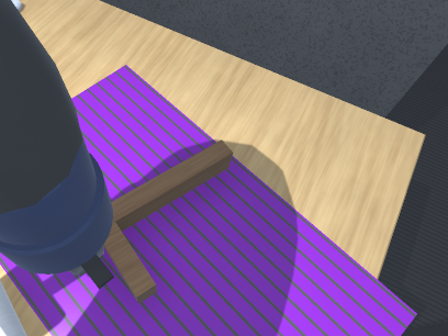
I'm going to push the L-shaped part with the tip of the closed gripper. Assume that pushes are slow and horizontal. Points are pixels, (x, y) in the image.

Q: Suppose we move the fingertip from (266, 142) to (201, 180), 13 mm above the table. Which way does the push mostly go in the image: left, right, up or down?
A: left

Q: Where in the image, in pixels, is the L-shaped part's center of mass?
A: (152, 210)

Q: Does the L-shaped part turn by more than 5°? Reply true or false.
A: false
